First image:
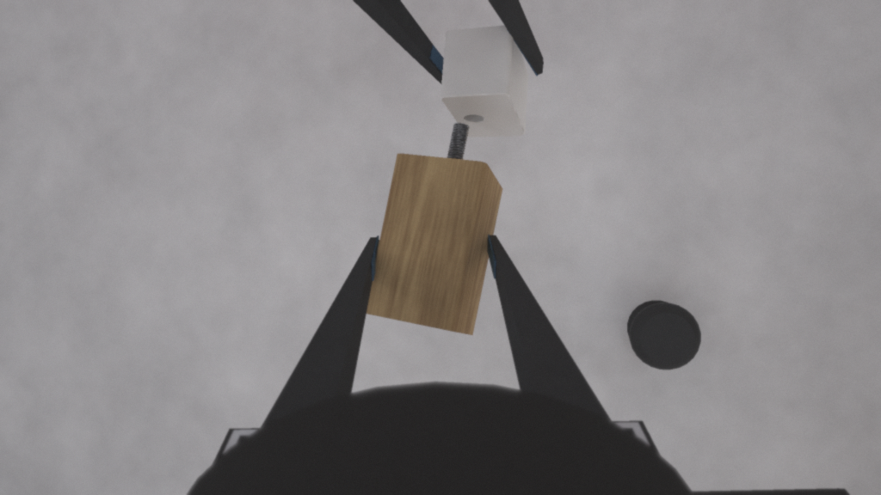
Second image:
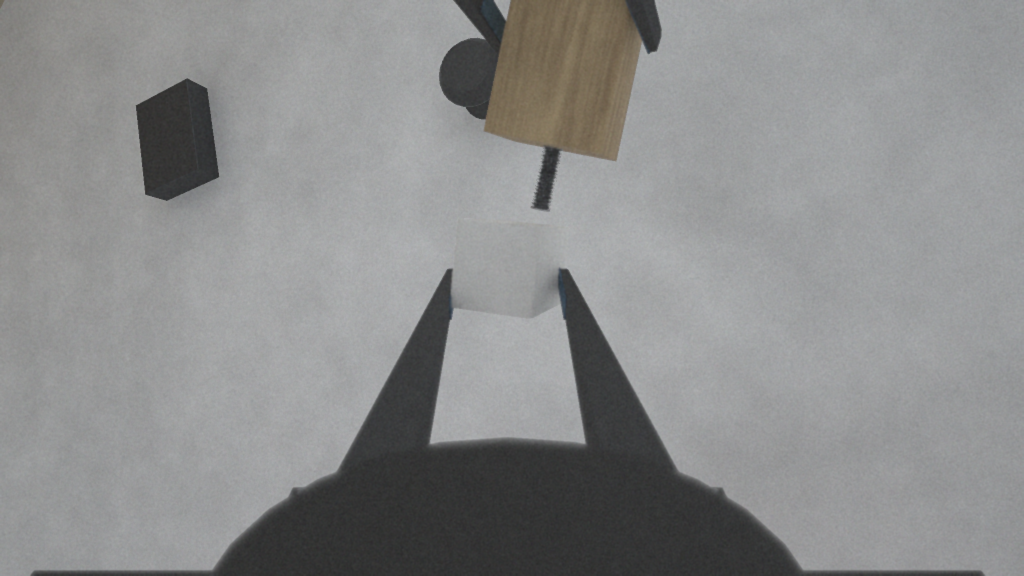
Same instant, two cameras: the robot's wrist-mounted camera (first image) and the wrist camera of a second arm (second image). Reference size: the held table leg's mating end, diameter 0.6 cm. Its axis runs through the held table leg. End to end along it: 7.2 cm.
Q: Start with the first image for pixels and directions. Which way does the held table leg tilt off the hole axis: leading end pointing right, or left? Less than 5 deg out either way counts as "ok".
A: right
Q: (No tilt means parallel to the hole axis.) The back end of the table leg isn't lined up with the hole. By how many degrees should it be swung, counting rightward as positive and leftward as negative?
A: +7°
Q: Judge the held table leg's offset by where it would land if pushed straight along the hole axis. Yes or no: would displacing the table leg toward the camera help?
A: No
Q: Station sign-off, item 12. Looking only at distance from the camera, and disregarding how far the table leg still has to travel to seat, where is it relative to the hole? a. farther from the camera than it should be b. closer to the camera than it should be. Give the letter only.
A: b
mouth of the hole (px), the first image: (474, 118)
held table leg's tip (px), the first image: (461, 125)
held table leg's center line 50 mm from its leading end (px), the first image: (434, 261)
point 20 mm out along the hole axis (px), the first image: (470, 171)
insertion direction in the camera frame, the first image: [0.08, -0.98, 0.16]
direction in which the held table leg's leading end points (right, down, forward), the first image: [0.20, -0.97, 0.15]
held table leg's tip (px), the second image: (540, 210)
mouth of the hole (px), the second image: (531, 224)
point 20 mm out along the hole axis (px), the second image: (538, 154)
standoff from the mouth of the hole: 4.3 mm
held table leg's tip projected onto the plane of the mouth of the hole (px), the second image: (538, 225)
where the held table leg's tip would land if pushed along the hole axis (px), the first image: (462, 114)
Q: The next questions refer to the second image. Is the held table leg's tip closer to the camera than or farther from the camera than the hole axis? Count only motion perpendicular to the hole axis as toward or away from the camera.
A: closer
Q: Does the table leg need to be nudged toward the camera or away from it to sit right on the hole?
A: Away from it
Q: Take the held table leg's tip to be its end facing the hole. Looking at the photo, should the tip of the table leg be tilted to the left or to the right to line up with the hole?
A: To the right.
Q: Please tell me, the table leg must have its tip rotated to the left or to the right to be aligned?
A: To the right.
